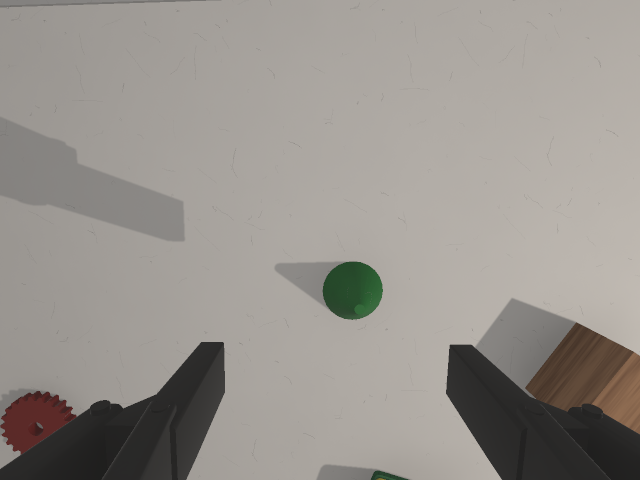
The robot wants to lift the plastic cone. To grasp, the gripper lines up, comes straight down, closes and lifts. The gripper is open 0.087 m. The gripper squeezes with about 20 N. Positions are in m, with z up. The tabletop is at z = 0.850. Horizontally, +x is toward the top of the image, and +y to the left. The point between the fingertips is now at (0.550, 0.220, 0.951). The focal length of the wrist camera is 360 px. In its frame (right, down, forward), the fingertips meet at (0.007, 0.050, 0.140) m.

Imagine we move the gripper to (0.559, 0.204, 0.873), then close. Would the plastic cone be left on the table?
No.
